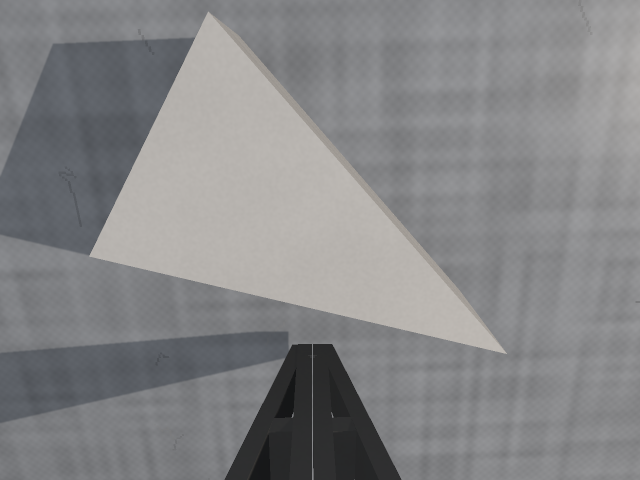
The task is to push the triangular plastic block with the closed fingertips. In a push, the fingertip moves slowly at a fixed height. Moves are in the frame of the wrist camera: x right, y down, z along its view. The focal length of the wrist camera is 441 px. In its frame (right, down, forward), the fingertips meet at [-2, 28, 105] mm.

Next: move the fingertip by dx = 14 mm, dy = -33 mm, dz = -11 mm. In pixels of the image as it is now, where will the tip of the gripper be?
[377, 218]

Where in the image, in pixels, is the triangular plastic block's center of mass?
[284, 202]

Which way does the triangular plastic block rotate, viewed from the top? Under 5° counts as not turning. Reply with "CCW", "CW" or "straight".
CCW

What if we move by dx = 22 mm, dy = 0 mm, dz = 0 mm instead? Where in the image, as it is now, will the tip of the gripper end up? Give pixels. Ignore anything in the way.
[403, 357]
